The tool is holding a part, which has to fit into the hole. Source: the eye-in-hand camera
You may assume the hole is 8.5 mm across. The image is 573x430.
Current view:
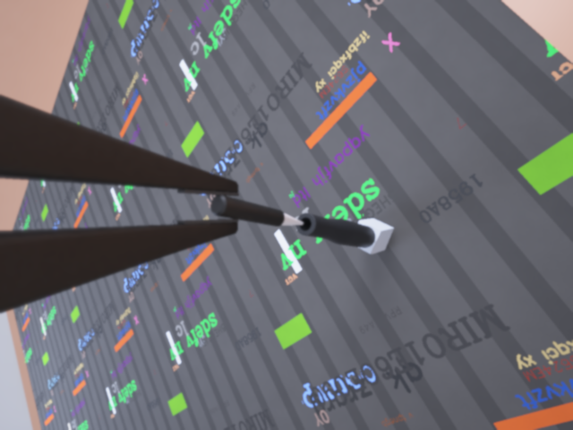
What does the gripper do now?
It's lined up and straight, so push it straight in.
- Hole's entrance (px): [305, 224]
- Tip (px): [301, 223]
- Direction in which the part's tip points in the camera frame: [0.53, 0.13, 0.84]
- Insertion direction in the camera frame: [0.54, 0.13, 0.83]
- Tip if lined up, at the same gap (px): [301, 223]
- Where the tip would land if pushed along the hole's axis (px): [305, 224]
